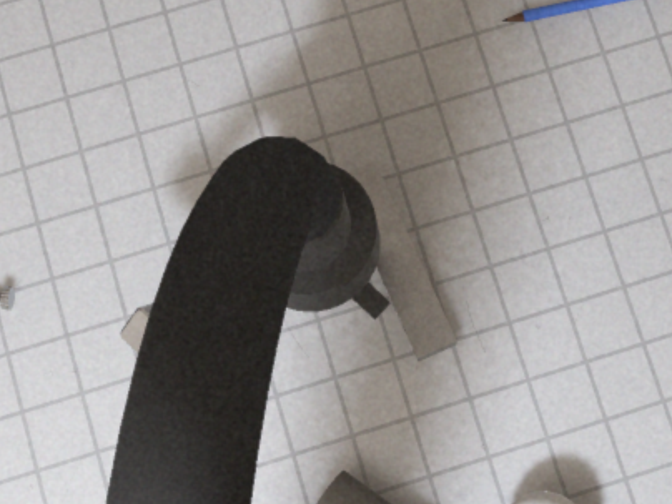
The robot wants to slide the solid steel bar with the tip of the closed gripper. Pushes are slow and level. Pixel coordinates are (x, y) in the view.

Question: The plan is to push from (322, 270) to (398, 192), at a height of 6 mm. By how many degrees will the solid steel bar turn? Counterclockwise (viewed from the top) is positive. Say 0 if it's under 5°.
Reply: -33
